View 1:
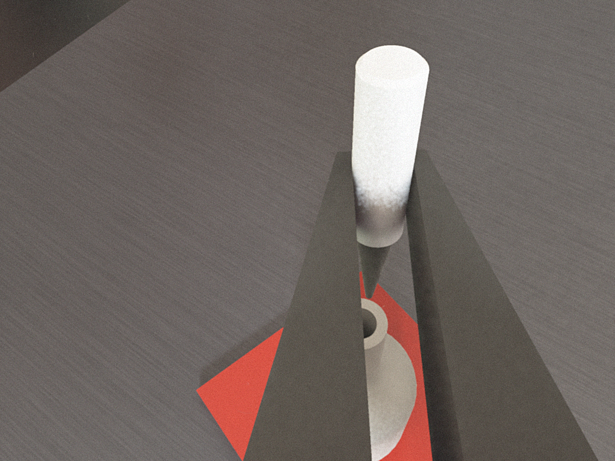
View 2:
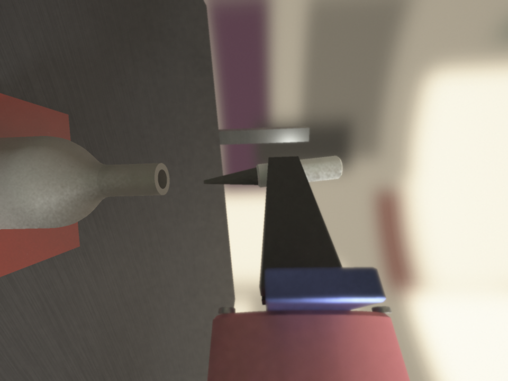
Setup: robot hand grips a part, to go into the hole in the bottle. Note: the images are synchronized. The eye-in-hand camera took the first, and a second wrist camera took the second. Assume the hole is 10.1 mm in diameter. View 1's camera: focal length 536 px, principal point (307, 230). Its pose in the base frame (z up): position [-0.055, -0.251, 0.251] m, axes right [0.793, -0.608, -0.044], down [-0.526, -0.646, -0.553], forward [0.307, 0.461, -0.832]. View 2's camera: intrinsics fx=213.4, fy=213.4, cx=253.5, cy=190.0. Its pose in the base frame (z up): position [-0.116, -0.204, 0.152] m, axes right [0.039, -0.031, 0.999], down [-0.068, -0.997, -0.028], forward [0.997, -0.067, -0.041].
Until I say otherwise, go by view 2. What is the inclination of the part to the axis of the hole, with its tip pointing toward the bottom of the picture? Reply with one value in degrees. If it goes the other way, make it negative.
5
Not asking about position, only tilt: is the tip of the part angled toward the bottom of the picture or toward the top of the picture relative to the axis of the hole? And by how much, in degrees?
down, 5°
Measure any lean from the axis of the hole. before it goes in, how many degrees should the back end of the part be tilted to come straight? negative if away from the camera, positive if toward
+4°
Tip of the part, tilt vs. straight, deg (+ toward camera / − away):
4°
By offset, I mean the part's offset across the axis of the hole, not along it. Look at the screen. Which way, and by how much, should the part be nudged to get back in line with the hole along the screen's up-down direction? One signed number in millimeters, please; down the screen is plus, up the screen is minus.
-2.2 mm
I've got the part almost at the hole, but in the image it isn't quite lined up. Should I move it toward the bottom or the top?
top
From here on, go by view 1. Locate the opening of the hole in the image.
(360, 323)
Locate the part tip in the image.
(368, 295)
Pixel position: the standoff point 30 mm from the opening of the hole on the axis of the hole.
(364, 275)
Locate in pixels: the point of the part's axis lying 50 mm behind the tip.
(383, 155)
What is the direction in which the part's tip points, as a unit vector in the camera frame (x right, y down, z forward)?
[0.03, 0.64, 0.77]
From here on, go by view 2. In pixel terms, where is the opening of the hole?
(162, 179)
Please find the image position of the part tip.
(204, 182)
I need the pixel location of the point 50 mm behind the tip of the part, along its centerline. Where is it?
(299, 171)
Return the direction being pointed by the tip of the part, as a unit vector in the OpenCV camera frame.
[-0.99, 0.11, -0.03]
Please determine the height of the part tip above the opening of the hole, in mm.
21.6 mm
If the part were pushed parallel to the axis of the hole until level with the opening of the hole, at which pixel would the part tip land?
(163, 183)
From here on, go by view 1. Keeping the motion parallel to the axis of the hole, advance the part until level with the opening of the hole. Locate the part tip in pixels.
(365, 328)
